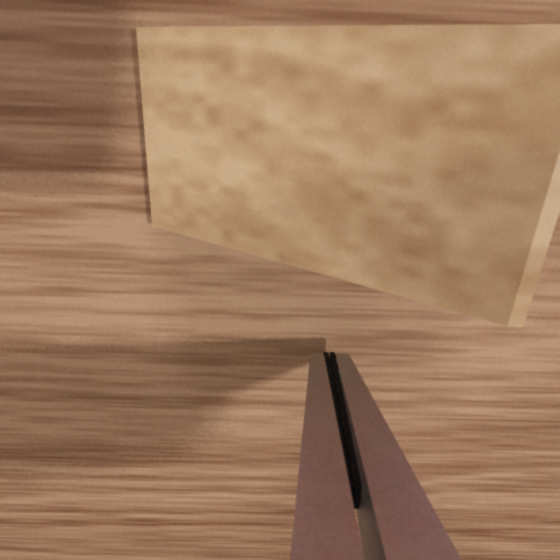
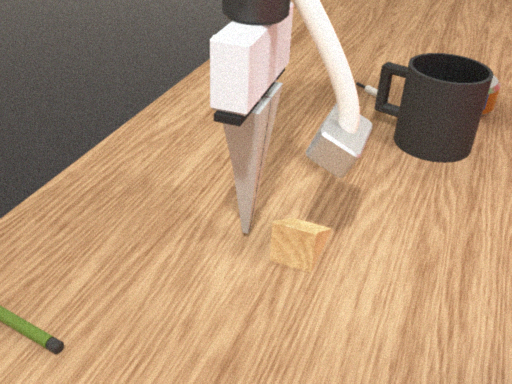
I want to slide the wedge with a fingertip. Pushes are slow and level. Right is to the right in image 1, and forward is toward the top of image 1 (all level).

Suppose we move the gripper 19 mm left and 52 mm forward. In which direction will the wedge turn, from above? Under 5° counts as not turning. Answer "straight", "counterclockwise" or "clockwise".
clockwise

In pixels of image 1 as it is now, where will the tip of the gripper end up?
(223, 96)

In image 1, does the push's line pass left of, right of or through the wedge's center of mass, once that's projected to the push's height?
Left of it

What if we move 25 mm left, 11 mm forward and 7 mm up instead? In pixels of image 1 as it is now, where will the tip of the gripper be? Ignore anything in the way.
(200, 333)

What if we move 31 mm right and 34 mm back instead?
(448, 475)
